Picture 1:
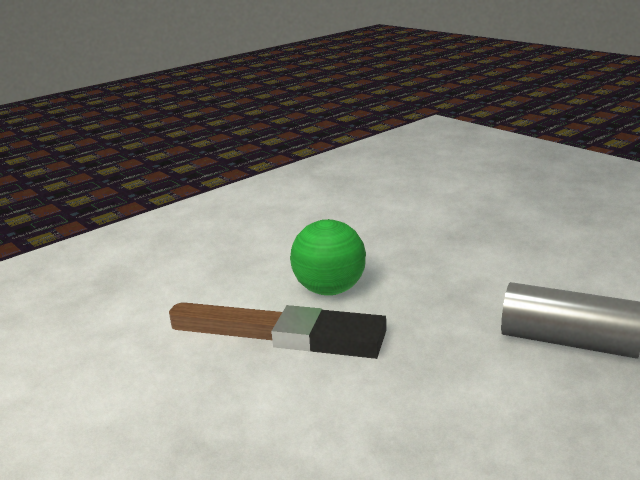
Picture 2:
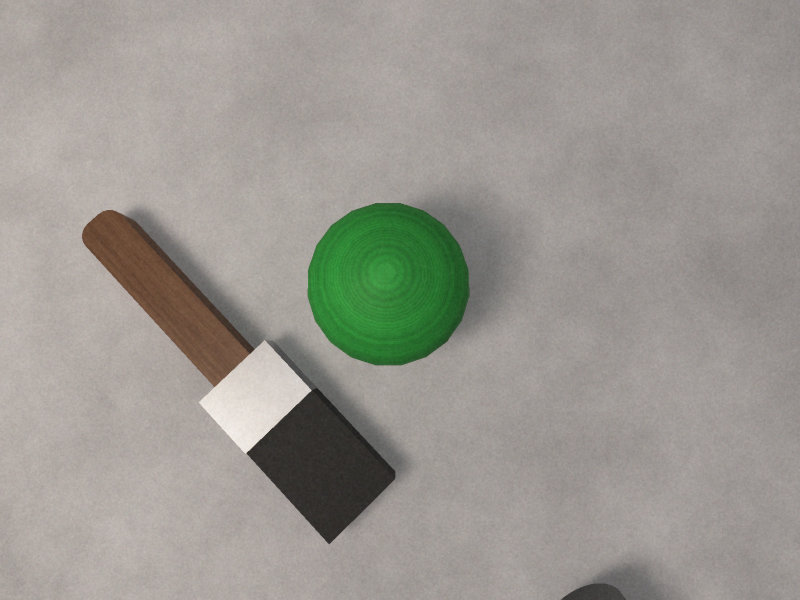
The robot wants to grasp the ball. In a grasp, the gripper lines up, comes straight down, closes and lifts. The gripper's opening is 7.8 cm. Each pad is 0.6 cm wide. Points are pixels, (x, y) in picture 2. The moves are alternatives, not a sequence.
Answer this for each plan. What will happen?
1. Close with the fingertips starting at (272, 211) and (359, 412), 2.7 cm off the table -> It slips out as the fingers close.
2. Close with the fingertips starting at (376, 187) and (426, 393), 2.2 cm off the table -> It's held firmly, and lifts cleanly.
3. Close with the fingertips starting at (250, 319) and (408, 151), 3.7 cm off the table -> It slips out as the fingers close.
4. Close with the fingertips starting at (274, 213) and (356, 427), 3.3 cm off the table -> A finger catches its edge, and pushes it aside.
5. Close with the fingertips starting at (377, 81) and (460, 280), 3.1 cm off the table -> A finger hits the ball on the way in.
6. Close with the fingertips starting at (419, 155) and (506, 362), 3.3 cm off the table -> A finger catches its edge, and pushes it aside.
